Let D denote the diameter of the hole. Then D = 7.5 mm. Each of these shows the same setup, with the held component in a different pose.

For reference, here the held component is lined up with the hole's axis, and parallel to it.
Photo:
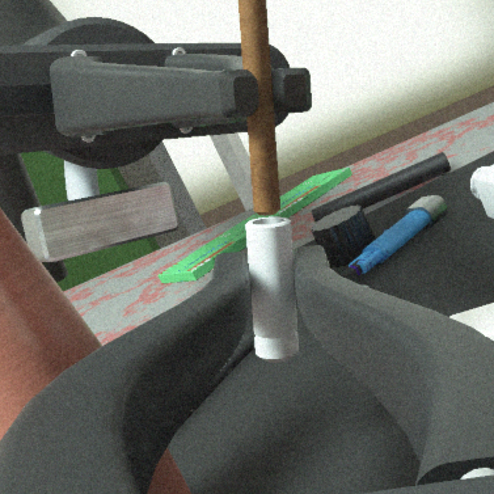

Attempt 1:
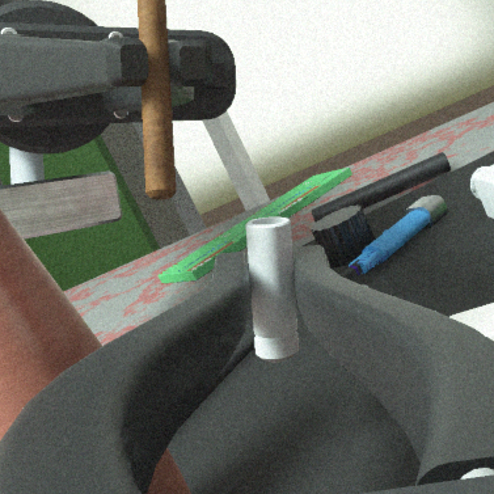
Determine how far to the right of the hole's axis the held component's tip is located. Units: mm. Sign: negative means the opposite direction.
-22.5
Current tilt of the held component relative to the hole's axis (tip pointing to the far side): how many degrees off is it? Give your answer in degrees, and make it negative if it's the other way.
-23
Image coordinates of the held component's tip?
(161, 197)
